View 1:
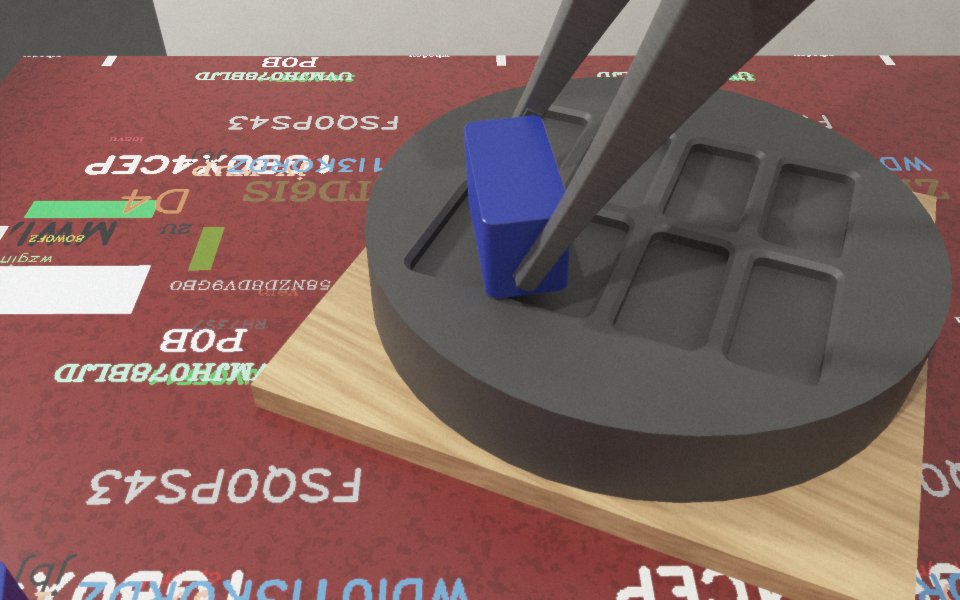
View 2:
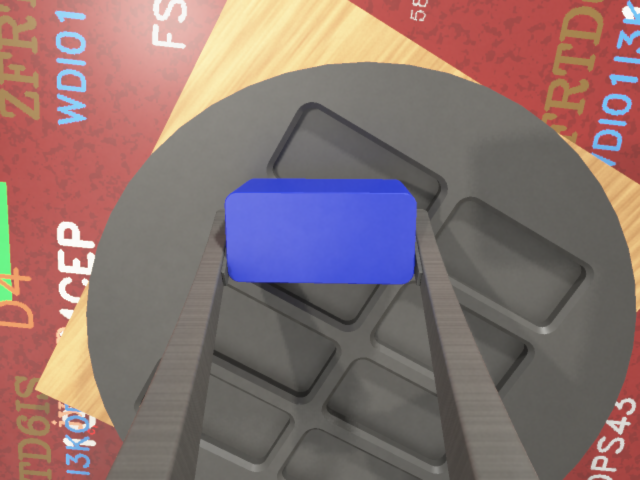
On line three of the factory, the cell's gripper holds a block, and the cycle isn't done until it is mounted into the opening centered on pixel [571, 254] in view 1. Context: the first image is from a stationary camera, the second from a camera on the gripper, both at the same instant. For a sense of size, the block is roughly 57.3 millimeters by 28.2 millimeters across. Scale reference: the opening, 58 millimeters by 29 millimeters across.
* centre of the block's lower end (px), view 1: (515, 239)
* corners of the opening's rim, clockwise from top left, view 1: (559, 201), (632, 219), (585, 316), (504, 293)
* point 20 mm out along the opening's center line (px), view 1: (576, 209)
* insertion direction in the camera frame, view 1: [-0.01, 0.74, 0.68]
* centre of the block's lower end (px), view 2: (323, 217)
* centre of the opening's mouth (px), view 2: (305, 265)
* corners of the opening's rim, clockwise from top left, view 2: (256, 195), (391, 270), (351, 331), (219, 260)
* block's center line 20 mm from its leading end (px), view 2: (321, 229)
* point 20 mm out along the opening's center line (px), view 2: (304, 285)
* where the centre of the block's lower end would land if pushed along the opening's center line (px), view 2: (323, 215)
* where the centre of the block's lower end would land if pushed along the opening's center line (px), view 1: (515, 246)
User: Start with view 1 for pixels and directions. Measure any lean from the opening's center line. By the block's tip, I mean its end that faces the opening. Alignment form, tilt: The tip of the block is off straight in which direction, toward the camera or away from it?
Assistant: The tip is off straight by 3° away from the camera.
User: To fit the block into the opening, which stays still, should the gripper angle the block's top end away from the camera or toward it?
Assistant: Angle the top end 3 degrees away from the camera.
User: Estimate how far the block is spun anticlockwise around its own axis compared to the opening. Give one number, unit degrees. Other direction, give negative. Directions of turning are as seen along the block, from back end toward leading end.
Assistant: 30
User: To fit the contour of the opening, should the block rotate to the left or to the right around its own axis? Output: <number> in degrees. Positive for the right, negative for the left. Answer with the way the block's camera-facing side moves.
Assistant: -30
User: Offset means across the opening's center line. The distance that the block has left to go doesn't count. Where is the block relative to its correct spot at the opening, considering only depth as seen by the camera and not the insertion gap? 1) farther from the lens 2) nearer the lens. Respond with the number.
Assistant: 1
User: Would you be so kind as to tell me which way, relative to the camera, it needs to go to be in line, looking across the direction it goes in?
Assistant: Toward the camera
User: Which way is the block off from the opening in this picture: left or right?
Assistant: left
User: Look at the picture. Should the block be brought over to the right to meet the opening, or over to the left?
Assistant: right
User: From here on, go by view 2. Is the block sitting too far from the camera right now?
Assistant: No
